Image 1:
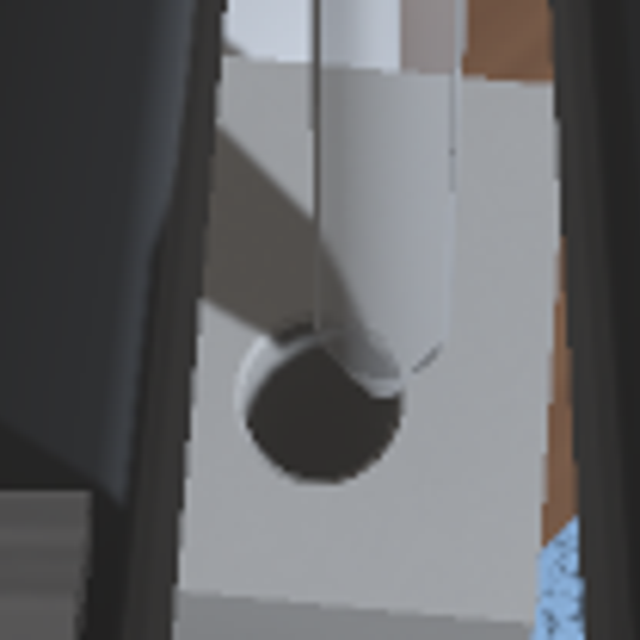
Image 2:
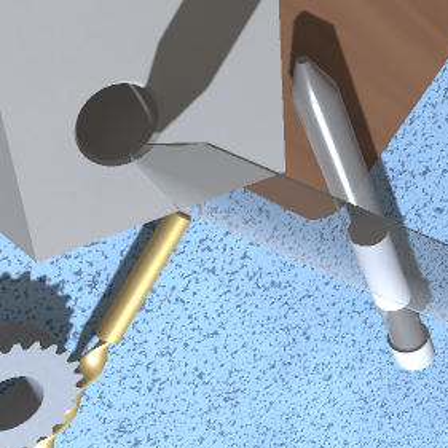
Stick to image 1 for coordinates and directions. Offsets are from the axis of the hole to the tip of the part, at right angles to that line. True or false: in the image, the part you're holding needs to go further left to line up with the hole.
True
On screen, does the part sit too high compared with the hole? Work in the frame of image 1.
Yes
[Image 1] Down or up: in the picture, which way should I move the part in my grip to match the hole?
down
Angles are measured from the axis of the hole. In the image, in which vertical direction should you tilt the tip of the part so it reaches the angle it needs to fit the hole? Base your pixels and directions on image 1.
Up
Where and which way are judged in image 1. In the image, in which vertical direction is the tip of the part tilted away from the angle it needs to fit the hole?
Down
